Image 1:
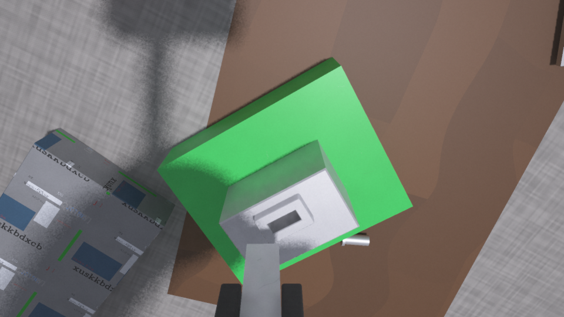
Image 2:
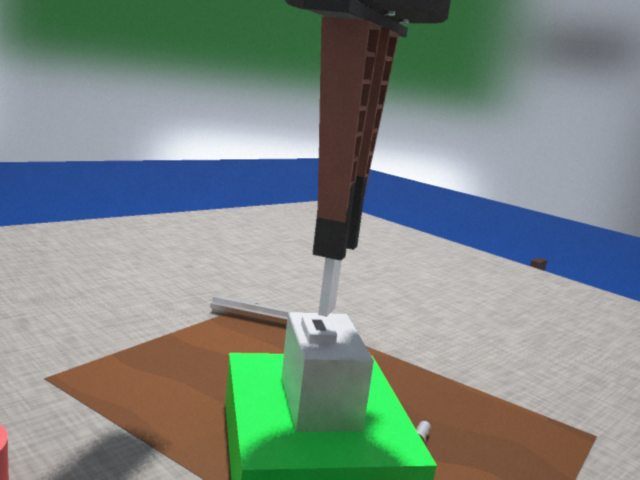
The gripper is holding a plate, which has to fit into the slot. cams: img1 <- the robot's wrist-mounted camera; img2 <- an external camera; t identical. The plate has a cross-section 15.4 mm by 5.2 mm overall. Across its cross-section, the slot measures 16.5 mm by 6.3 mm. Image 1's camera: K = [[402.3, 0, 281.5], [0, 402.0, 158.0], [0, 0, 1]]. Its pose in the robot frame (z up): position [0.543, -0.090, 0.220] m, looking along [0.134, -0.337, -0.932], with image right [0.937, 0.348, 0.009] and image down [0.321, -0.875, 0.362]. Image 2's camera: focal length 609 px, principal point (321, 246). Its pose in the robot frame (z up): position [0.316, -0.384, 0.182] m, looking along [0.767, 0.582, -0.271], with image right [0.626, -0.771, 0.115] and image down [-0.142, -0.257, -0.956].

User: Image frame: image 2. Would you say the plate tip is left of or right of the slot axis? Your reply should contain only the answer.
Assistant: right

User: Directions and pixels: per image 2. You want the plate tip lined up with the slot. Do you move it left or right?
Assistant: left

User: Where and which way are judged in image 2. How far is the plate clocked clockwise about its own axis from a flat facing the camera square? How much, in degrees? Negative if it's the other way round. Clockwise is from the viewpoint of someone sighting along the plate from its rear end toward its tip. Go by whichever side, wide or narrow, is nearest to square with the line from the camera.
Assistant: +15

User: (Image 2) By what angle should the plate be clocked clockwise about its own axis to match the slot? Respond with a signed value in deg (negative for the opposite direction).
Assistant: -30

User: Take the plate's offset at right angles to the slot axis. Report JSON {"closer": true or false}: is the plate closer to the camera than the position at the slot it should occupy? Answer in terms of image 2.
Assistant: {"closer": true}

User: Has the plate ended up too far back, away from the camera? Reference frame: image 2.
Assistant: No

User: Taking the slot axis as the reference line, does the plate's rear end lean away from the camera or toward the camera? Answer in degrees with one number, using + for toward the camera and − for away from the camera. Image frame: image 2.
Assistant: -1

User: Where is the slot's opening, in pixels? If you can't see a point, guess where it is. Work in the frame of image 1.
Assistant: (284, 222)

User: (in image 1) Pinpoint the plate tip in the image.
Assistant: (262, 248)

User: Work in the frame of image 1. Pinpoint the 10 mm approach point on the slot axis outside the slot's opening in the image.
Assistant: (284, 232)

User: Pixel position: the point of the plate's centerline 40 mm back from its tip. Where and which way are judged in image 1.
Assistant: (261, 306)

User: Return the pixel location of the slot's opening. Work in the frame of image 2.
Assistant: (319, 324)

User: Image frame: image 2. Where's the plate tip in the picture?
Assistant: (326, 311)

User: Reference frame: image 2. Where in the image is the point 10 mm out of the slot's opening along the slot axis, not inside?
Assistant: (321, 308)

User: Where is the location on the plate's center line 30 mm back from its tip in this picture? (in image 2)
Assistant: (333, 260)

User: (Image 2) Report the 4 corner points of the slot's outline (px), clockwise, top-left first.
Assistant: (311, 318), (321, 319), (327, 330), (316, 330)

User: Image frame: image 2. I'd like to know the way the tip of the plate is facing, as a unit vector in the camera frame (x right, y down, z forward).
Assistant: [-0.12, 0.96, 0.25]

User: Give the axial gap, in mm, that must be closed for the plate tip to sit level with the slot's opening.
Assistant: 13.2 mm

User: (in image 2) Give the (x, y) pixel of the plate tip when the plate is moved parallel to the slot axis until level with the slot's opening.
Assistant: (324, 333)

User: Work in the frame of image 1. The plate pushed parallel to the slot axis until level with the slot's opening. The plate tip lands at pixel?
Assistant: (263, 233)

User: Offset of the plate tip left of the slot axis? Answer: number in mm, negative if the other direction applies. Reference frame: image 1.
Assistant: +10.3

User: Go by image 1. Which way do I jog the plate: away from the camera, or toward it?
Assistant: toward

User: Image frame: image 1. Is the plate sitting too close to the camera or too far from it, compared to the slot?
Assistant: Too far
